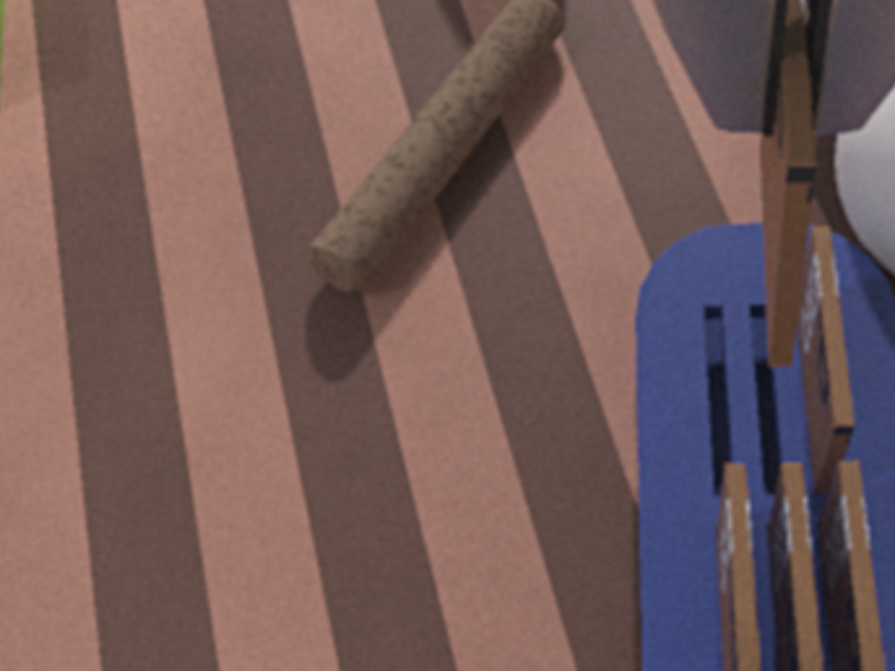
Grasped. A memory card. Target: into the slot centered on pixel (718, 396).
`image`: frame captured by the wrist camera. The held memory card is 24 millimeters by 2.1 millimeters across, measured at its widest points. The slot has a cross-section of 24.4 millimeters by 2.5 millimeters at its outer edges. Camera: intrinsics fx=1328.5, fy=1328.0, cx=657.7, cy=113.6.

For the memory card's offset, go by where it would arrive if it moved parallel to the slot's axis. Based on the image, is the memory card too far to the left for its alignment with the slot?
No
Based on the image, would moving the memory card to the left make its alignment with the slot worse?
No
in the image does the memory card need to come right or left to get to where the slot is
left
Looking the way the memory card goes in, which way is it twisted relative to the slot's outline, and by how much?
Clockwise, 2°
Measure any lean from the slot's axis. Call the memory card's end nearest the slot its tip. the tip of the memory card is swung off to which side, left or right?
right
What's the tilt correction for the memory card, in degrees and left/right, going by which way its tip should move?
2° left
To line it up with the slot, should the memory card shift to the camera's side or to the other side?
the other side
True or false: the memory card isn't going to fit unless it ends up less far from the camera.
False
